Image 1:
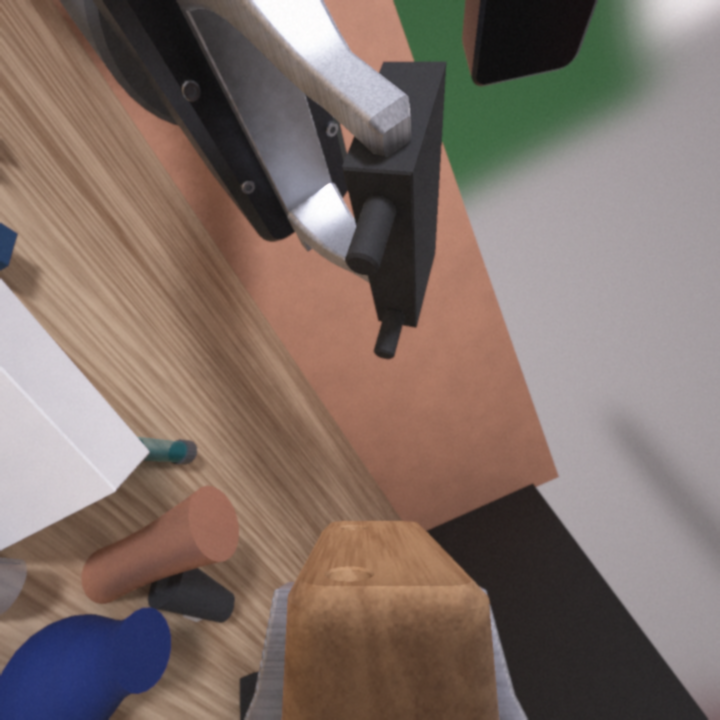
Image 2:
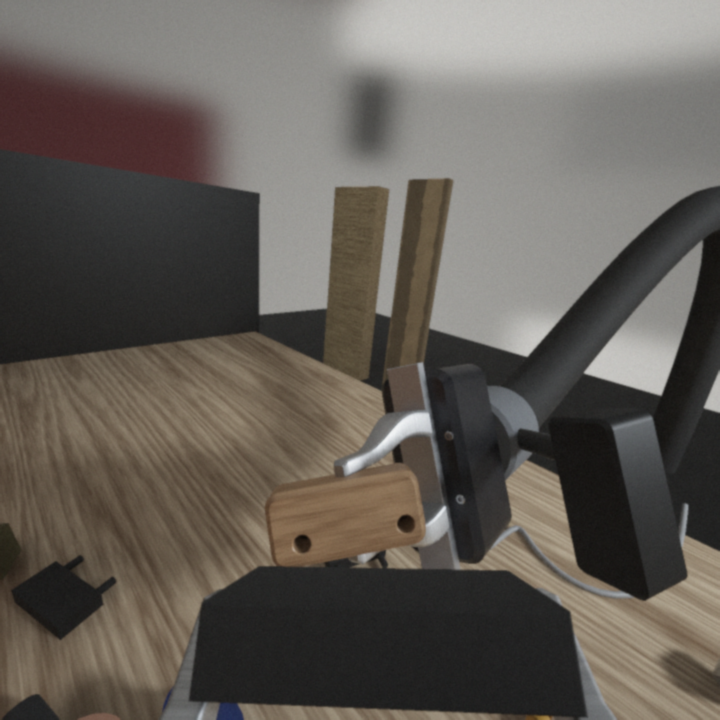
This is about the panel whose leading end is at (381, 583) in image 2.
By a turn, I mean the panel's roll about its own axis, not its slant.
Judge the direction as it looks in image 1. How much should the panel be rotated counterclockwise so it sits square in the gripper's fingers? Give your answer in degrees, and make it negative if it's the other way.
0
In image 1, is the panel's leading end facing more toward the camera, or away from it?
toward
